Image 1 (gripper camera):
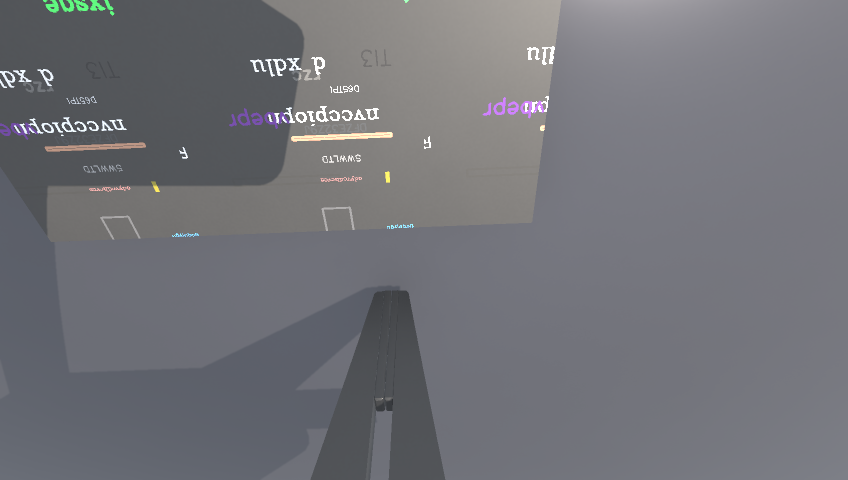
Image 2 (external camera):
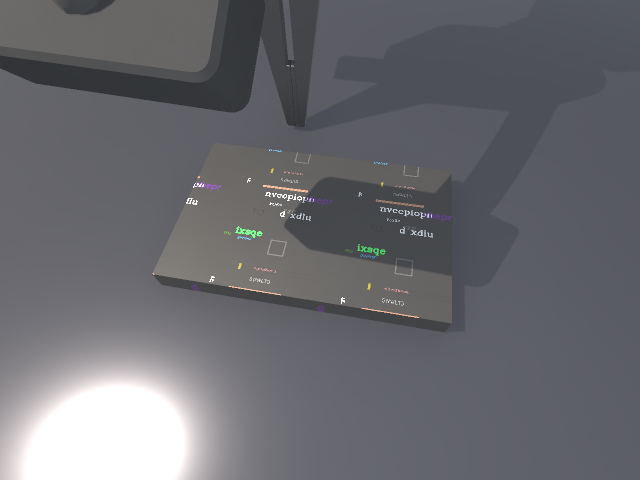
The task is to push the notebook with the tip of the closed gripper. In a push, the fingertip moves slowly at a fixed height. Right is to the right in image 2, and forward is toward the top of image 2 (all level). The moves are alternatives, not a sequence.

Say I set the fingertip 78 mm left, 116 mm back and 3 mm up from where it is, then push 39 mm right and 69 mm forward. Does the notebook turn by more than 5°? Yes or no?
Yes

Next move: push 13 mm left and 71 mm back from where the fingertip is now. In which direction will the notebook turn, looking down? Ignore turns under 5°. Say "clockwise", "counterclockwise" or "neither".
counterclockwise

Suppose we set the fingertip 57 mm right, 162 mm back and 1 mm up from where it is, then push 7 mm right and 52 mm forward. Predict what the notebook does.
It slides, and turns counterclockwise by about 15° (seen from above).

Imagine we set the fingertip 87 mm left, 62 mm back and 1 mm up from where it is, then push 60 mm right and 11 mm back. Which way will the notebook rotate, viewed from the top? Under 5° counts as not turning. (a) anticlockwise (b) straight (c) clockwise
b

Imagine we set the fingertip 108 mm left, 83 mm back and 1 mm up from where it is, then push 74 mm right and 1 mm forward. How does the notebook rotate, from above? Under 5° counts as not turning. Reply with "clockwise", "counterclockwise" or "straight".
straight

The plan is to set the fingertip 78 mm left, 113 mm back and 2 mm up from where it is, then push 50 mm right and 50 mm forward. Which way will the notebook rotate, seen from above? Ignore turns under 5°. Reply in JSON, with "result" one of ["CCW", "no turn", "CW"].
{"result": "CW"}

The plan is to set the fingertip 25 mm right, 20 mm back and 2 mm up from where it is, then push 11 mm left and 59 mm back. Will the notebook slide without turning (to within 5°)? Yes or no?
Yes

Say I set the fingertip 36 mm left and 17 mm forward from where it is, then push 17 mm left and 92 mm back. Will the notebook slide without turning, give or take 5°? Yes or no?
No

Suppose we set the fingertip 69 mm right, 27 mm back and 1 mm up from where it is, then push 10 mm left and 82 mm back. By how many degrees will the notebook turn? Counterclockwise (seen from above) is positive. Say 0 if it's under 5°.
-35

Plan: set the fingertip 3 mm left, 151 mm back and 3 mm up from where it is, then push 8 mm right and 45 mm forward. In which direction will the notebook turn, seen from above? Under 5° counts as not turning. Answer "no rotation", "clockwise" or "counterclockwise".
no rotation

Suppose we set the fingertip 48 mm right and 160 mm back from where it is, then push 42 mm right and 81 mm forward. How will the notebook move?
It slides, and turns counterclockwise by about 35° (seen from above).

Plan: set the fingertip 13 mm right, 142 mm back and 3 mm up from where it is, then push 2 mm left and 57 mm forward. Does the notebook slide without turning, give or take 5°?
Yes.

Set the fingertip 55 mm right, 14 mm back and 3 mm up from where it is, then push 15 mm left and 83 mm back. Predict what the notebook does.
It slides, and turns clockwise by about 30° (seen from above).

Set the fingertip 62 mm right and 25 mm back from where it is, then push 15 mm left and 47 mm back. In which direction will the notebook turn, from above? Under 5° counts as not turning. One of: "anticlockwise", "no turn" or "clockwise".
clockwise

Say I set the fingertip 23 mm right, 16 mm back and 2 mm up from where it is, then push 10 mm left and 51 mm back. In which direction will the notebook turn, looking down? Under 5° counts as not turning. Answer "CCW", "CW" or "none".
none
